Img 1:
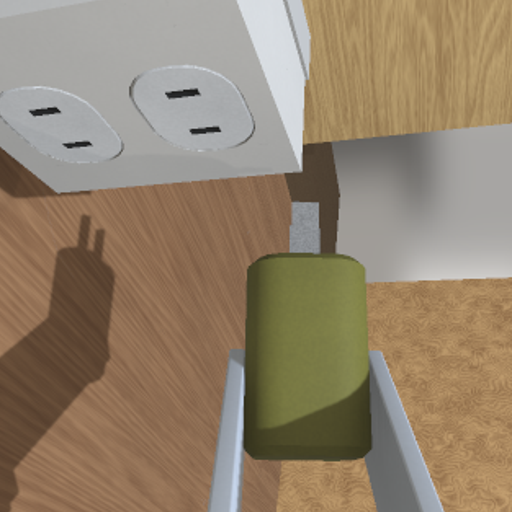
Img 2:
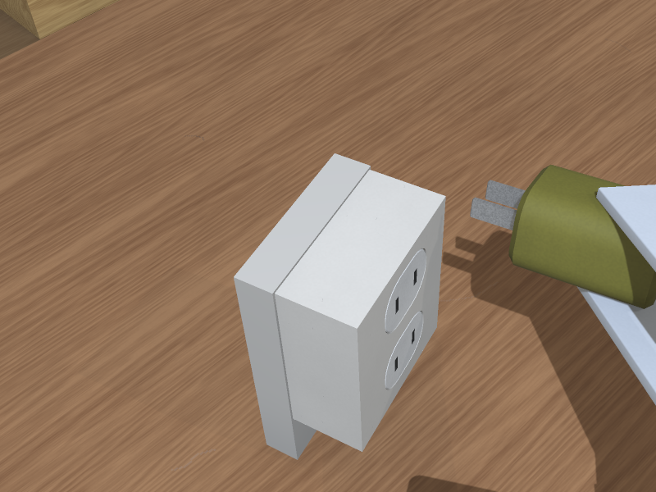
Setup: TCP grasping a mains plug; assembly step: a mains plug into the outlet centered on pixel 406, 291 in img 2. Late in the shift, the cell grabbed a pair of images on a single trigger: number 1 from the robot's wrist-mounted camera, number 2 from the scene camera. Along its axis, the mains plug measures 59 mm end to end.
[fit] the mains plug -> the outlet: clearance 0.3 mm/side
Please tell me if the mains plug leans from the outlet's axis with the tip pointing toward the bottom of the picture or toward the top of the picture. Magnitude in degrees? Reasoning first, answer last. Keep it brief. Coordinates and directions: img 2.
Tip at [479, 197]
30 mm back along its center line: [573, 227]
If it were straight, that would be at [572, 230]
The difference has a component of 2.8 px toward the top of the picture
At about 3.37 px/mm, that's 2.8 / 3.37 = 0.8 mm
Its rear end leans asin(0.8 / 30) = 2° that way, so its tip points toward the bottom of the picture
Answer: down, 2 deg

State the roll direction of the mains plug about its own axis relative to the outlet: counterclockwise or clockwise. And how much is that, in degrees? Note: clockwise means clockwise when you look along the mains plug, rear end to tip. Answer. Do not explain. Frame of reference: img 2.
clockwise, 15 deg

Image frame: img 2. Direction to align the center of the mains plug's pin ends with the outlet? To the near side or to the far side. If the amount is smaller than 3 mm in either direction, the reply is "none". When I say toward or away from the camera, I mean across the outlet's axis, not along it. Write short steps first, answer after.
Img 2: tip at [479, 197], outlet at [406, 291]
Img 1: tip at [303, 214], outlet at [194, 113]
Let g be the gap along the axis, d the offset away from img 2's camera, and s the offset downward in img 2
s ≈ -34.9 mm
In img 2 it looks 10.4 mm out along the axis: 0.96 g + 0.27 d + 0.02 s = 10.4
In img 1 it looks 28.7 mm across the axis (right is positive): -0.43 d - 0.9 s = 28.7
Solving: g = 9.8 mm, d = 6.3 mm
Answer: near side
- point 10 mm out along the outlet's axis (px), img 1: [190, 155]
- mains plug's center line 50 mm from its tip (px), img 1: [304, 419]
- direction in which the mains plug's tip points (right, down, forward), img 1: [0.01, -0.96, 0.27]
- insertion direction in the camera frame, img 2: [-0.87, -0.34, 0.36]
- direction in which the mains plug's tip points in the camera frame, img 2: [-0.87, -0.31, 0.39]
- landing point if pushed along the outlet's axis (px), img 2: [451, 188]
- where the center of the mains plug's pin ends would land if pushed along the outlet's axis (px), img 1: [304, 179]

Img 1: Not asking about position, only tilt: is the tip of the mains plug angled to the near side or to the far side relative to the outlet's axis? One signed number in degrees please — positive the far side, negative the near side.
0

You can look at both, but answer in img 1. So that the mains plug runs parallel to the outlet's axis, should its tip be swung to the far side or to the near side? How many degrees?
0 deg
